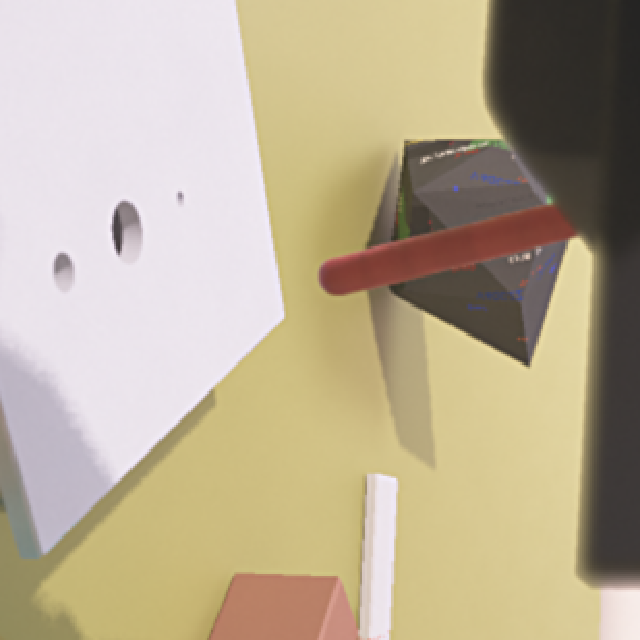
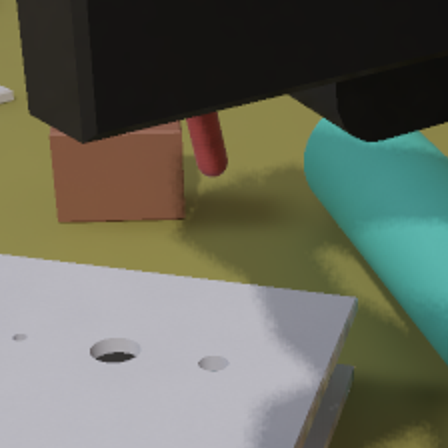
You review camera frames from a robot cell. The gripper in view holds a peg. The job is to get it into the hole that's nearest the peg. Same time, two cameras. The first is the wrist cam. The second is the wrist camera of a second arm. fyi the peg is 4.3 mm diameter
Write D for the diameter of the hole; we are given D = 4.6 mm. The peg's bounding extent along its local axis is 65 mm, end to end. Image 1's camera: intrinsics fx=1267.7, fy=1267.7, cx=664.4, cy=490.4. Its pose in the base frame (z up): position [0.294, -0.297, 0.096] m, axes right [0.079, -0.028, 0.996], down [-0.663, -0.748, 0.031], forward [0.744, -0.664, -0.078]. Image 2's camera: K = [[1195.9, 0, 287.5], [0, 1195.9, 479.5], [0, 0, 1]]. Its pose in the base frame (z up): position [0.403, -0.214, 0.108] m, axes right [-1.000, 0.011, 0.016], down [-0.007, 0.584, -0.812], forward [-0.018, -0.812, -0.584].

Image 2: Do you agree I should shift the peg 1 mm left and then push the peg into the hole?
No. Tilt the peg's back end 11 deg right and 10 deg to the far side, pivoting on its tip. Then make that move, and push it straight in.
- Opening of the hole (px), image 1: (63, 272)
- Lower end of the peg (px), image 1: (319, 281)
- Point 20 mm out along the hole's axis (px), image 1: (235, 275)
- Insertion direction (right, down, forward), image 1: [-1.00, -0.03, 0.08]
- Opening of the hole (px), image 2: (213, 363)
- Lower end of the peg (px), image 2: (215, 174)
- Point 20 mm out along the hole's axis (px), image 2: (210, 240)
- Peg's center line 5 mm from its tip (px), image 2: (207, 142)
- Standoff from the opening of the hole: 30 mm
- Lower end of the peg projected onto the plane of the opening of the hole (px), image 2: (219, 363)
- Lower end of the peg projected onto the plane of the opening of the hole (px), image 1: (60, 276)
